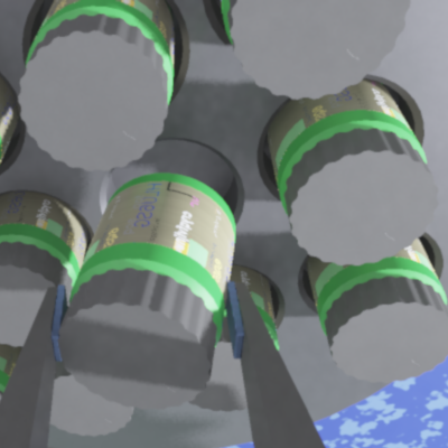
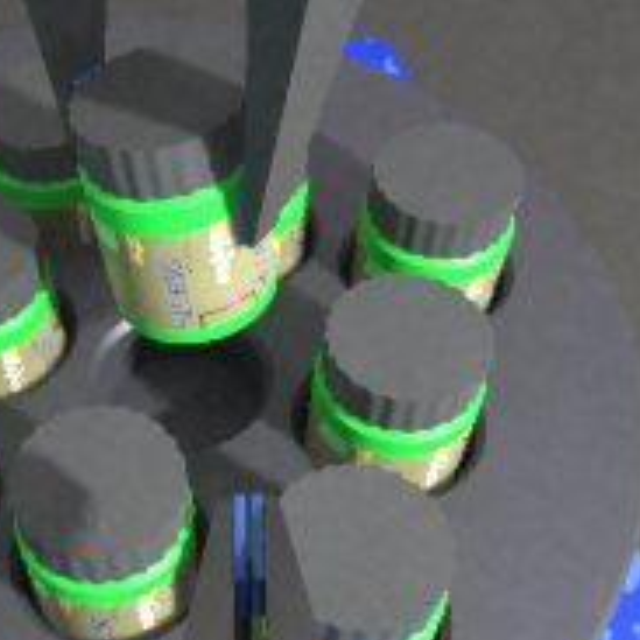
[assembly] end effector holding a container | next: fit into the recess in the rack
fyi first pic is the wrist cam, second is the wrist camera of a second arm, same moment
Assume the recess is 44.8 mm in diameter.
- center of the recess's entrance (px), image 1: [171, 202]
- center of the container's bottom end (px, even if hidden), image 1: [169, 225]
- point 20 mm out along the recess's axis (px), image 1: [170, 237]
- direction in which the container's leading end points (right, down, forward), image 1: [0.25, -0.65, 0.72]
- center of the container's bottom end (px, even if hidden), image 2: [196, 290]
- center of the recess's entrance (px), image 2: [180, 374]
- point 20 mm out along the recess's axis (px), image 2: [177, 324]
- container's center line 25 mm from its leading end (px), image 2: [180, 208]
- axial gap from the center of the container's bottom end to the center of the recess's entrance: 24.8 mm
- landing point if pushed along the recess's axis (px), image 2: [198, 354]
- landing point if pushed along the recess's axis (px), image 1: [170, 181]
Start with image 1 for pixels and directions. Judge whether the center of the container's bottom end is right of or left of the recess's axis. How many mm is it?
0.4 mm left
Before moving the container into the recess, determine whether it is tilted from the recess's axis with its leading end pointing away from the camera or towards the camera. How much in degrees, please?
0.9° towards
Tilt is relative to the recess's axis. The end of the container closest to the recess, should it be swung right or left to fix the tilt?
It should be swung left.
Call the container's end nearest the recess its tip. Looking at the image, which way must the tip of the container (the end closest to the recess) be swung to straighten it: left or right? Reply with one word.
left
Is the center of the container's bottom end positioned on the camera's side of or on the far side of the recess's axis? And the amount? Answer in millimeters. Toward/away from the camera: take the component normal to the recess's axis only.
8.2 mm to the camera's side
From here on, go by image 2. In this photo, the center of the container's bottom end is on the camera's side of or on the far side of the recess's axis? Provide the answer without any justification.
far side
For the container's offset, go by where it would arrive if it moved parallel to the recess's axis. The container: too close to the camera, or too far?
Too far
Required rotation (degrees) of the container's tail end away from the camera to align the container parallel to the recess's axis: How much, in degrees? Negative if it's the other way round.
-4.9
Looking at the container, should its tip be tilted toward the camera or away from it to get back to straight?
away
